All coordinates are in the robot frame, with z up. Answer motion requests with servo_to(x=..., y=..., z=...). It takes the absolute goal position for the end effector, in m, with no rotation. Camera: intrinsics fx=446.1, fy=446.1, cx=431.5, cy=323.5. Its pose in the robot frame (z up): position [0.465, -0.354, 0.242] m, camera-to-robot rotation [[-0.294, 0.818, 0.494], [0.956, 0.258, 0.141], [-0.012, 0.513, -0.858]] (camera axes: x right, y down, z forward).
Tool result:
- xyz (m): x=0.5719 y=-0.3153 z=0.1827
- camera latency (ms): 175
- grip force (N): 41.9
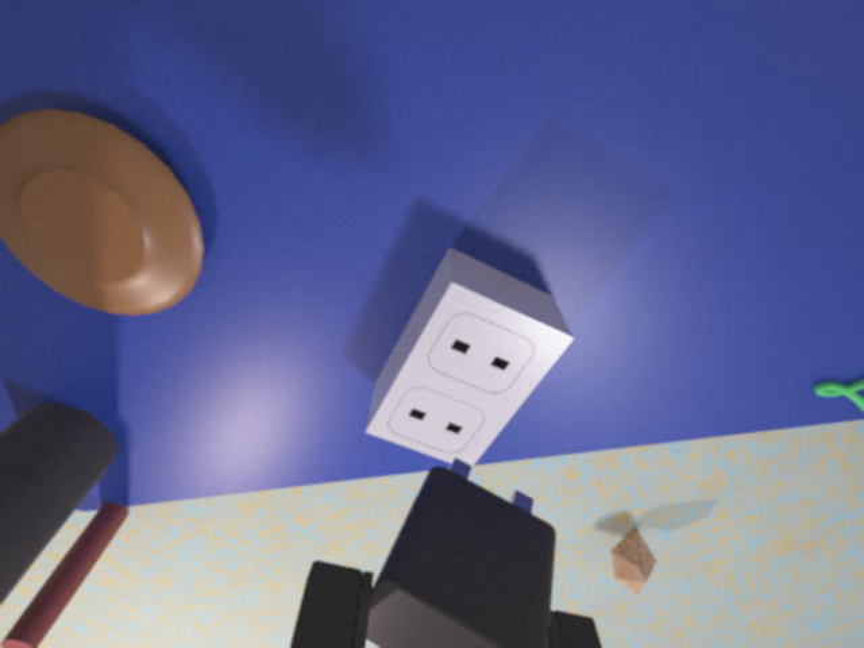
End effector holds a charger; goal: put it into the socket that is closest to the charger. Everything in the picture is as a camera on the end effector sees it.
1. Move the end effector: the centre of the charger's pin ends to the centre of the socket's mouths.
servo_to(x=0.5758, y=-0.3109, z=0.1034)
